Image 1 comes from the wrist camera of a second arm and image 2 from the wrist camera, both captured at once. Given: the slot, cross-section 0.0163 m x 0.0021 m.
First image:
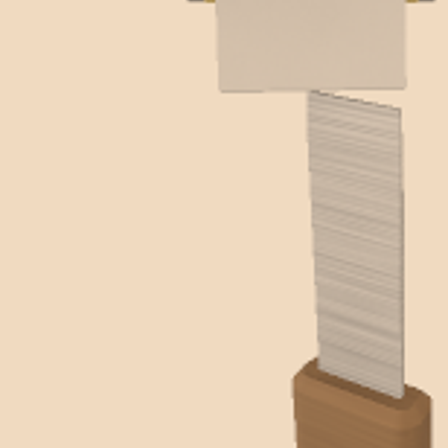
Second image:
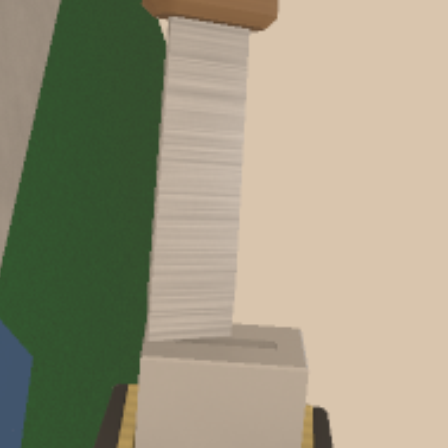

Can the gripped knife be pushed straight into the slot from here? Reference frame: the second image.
No. Tilt the gripped knife's tail end 20° towards the camera, pivoting on its leading end. Turn it 30° clockwise, as seen from its tail end. Move the gripped knife 5.5 mm right and 2.3 mm away from the camera. Then slide it straight in.
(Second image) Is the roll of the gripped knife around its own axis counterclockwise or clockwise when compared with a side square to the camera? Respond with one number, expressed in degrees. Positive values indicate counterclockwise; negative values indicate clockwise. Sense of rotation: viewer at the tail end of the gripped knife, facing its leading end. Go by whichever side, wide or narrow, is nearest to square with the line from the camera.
30
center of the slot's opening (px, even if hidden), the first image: (313, 89)
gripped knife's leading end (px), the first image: (353, 99)
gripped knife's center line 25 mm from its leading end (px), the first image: (357, 251)
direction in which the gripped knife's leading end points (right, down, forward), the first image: [-0.04, -0.89, -0.44]
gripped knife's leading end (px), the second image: (189, 338)
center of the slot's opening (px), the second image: (224, 341)
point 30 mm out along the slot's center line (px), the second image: (239, 162)
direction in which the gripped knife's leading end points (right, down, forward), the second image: [-0.06, 0.98, -0.18]
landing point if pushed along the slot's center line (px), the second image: (189, 346)
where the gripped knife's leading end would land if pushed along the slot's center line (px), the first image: (352, 89)
